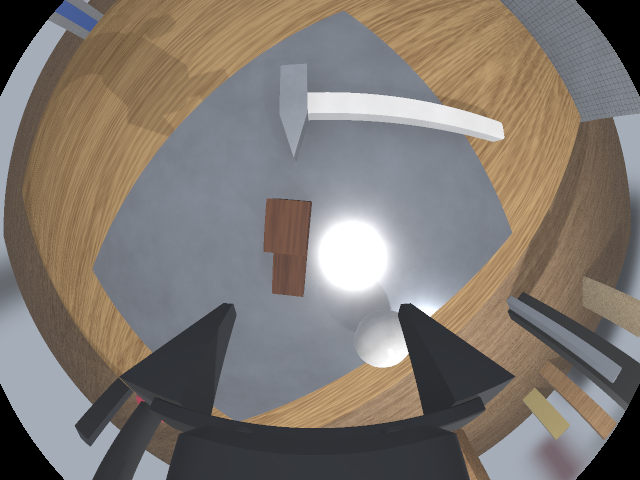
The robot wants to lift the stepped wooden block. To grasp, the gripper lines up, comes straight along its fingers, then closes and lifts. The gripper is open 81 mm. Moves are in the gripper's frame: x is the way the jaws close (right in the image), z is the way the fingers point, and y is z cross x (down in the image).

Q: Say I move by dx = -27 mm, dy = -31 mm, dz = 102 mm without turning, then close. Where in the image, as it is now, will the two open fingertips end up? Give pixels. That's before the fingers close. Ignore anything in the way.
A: [239, 196] and [333, 194]

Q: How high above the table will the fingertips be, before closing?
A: 35 mm

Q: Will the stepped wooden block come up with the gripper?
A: Yes.

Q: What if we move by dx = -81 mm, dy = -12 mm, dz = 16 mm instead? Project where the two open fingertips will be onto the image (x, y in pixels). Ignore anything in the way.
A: [134, 263] and [240, 270]

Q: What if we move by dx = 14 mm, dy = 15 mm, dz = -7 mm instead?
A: [263, 339] and [419, 334]

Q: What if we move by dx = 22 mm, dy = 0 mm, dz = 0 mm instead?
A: [278, 311] and [436, 305]

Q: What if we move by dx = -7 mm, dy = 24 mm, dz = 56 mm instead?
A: [254, 281] and [362, 282]

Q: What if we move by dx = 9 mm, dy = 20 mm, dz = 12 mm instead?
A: [262, 321] and [399, 319]

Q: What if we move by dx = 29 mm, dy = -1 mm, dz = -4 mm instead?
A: [291, 315] and [450, 306]

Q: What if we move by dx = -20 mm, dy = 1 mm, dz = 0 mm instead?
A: [201, 306] and [359, 312]
